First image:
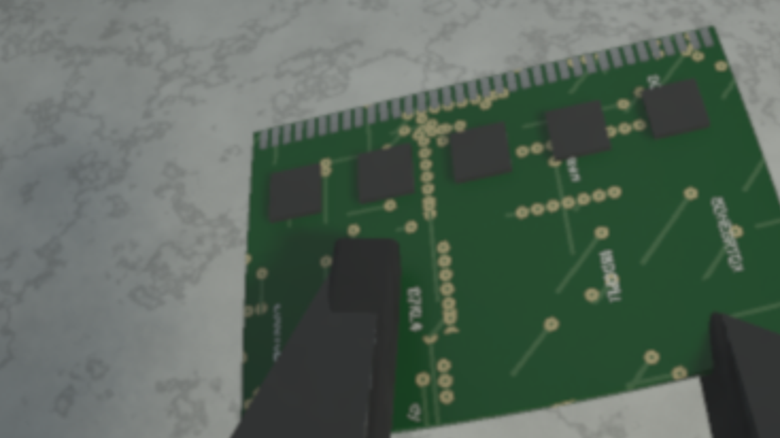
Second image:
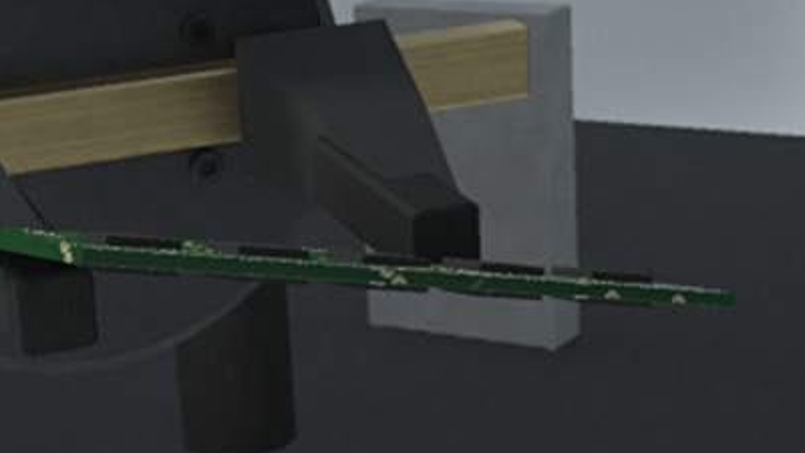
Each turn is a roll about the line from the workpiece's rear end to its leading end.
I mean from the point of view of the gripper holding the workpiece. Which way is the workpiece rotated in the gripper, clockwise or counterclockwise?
counterclockwise
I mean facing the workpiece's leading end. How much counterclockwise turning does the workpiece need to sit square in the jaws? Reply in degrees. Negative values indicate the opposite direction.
13
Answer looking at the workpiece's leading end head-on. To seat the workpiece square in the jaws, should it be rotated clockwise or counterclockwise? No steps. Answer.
counterclockwise
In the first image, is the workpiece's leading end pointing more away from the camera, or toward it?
away
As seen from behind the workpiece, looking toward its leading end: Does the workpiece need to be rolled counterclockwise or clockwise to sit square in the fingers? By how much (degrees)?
13° clockwise
